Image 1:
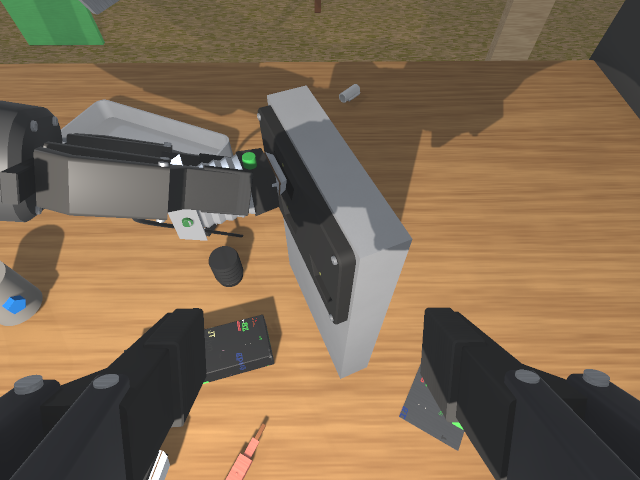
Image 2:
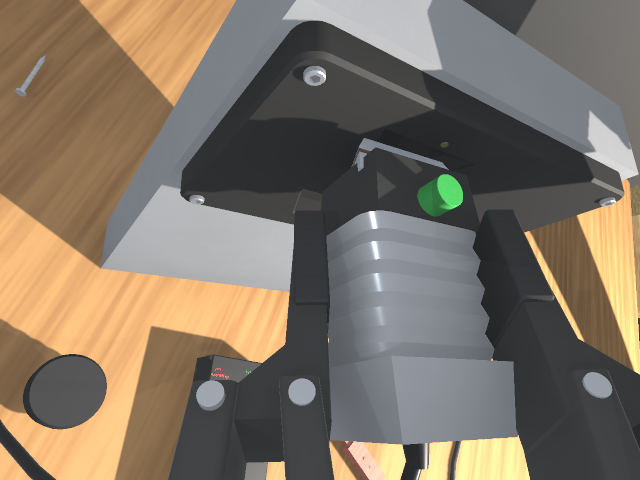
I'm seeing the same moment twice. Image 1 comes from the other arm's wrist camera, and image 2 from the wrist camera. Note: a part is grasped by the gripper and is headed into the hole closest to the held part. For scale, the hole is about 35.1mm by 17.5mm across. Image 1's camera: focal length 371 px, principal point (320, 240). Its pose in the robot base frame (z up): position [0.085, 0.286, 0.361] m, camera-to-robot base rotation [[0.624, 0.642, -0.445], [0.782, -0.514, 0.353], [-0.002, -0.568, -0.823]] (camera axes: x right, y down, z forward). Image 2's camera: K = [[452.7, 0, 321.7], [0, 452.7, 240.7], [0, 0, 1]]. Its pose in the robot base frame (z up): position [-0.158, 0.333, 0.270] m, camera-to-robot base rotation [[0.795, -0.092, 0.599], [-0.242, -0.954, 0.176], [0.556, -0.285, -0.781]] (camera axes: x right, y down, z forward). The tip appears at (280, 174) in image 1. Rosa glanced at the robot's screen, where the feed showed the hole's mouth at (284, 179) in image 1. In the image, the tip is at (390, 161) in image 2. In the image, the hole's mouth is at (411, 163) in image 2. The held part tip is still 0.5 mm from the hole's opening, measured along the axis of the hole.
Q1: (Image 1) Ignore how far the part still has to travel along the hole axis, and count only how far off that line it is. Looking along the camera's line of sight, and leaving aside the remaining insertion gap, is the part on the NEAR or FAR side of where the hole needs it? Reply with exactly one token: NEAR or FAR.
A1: FAR
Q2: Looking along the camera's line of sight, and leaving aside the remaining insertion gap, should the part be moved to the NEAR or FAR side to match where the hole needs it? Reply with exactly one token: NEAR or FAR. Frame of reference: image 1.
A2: NEAR
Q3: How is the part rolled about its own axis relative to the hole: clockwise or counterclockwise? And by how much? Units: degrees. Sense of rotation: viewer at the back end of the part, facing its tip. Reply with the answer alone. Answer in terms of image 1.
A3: Counterclockwise, 4°
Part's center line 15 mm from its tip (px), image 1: (258, 180)
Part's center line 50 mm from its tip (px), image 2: (406, 343)
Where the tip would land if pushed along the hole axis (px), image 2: (390, 160)
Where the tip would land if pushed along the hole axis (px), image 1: (281, 174)
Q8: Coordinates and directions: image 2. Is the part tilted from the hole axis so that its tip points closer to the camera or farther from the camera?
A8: Farther
